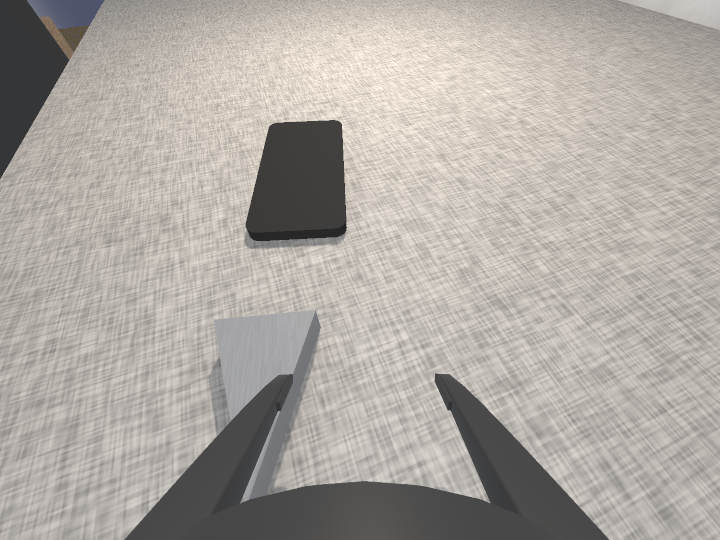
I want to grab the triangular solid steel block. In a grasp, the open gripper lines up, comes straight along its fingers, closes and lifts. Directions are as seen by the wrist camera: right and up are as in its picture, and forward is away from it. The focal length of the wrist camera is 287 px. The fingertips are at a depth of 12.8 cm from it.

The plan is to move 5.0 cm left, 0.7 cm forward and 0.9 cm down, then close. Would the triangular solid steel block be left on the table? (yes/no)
yes
